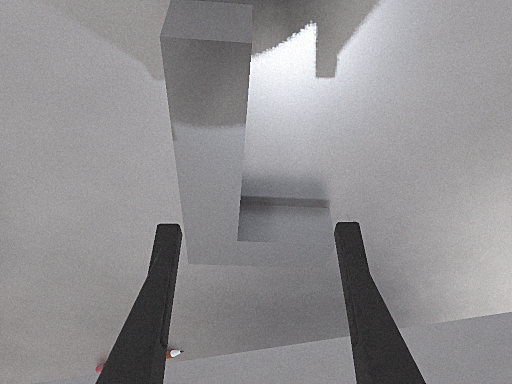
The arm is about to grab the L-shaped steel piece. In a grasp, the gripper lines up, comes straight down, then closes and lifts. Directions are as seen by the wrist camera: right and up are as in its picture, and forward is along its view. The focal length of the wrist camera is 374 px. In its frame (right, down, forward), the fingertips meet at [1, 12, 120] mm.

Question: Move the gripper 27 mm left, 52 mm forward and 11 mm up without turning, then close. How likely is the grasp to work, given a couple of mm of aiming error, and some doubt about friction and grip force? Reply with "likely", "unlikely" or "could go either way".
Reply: likely
